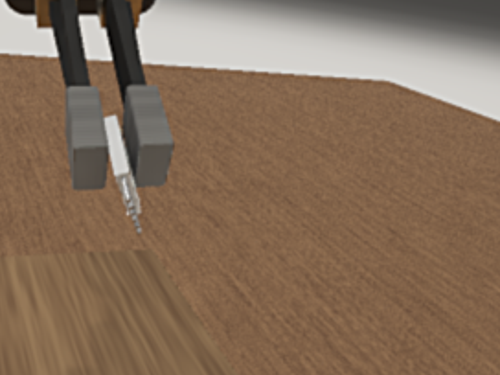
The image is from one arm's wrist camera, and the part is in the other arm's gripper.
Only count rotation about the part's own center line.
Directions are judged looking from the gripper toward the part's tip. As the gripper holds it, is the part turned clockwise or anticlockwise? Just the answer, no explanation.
Clockwise

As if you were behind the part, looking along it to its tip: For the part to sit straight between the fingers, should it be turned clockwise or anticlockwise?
Anticlockwise

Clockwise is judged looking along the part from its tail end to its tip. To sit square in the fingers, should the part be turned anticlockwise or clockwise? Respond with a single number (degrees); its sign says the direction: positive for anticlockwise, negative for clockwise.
17.2

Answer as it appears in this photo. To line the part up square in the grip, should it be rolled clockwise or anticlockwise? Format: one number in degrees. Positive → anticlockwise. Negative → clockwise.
-17.2
